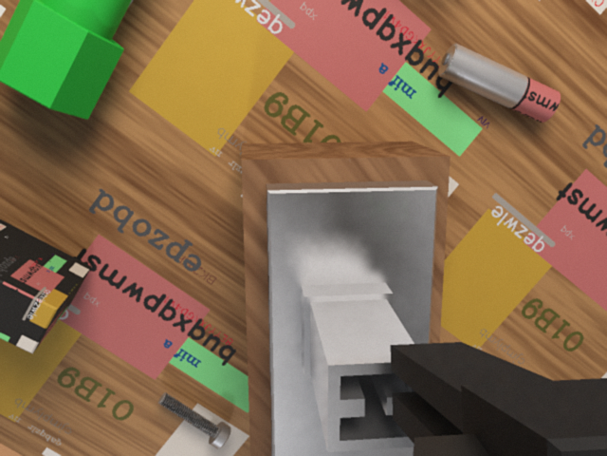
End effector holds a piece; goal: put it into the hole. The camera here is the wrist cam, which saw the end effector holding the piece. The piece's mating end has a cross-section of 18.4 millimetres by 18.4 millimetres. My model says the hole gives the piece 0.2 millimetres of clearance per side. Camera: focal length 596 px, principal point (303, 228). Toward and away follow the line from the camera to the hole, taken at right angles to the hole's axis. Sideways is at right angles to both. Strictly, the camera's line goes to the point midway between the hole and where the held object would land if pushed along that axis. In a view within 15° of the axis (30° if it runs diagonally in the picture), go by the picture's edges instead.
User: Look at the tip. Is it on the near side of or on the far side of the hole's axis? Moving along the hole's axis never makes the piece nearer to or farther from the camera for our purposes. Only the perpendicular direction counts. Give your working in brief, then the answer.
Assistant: Tip at (427, 380), hole at (375, 407)
Gap along the axis ≈ 3.0 mm
Pushed straight in, it lands at (424, 374)
Its miss has a component of 8.6 px to the near side
Scale that way ≈ 3.41 px/mm
Offset = 8.6 / 3.41 = 2.5 mm
So: near side
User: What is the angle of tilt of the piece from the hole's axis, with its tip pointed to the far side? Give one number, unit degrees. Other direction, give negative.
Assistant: 16
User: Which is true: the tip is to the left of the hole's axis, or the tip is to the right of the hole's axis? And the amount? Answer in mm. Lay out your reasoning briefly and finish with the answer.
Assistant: Tip at (427, 380), hole at (375, 407)
Gap along the axis ≈ 3.0 mm
Pushed straight in, it lands at (424, 374)
Its miss has a component of 57.8 px right
Scale that way ≈ 3.86 px/mm
Offset = 57.8 / 3.86 = 15.0 mm
So: 15.0 mm right
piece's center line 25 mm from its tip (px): (460, 404)
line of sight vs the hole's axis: 33°
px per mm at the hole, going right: 3.8
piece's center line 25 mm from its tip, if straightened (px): (461, 437)
